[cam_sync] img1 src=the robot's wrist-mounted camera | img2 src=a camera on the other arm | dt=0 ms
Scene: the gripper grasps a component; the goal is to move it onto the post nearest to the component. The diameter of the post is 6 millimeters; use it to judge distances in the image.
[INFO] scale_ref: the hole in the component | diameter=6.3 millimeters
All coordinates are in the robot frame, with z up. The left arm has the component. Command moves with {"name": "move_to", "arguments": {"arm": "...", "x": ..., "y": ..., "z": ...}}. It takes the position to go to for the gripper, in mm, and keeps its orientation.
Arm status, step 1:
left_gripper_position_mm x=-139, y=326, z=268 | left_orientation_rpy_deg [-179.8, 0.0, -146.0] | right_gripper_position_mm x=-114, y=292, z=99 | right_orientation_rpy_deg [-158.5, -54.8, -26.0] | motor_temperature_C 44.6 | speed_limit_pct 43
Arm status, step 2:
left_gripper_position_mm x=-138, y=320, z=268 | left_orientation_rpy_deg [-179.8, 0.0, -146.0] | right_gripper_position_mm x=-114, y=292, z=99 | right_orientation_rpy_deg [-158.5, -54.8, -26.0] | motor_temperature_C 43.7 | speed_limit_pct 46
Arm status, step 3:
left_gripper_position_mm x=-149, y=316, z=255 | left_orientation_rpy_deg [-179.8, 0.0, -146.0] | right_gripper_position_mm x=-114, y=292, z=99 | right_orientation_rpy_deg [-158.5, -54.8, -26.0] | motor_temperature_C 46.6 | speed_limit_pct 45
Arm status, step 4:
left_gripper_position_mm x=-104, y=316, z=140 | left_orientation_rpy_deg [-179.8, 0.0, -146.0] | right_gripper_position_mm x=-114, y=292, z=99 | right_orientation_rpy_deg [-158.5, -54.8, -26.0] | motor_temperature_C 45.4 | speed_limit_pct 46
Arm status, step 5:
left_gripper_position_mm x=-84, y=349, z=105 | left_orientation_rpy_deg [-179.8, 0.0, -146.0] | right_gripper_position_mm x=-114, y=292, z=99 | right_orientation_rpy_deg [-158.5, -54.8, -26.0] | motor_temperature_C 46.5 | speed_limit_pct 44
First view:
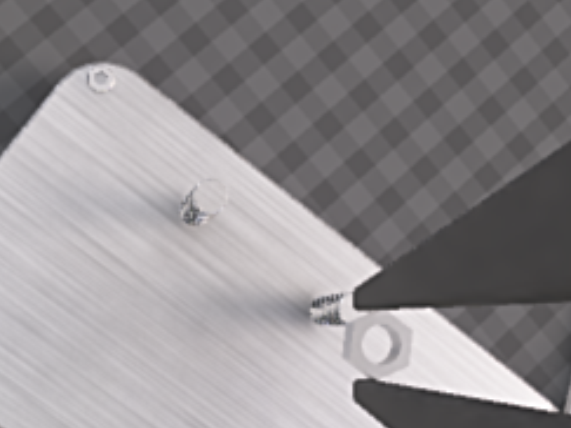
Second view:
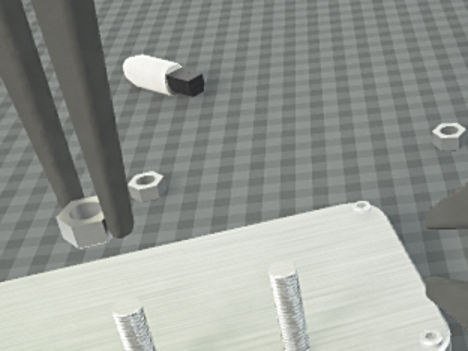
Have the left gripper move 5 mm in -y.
{"name": "move_to", "arguments": {"arm": "left", "x": -84, "y": 344, "z": 105}}
